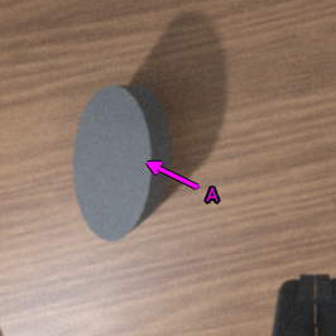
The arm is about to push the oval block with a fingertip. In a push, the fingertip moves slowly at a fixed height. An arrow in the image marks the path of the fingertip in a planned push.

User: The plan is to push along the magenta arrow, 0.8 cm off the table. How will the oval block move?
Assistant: It slides along with almost no turn.
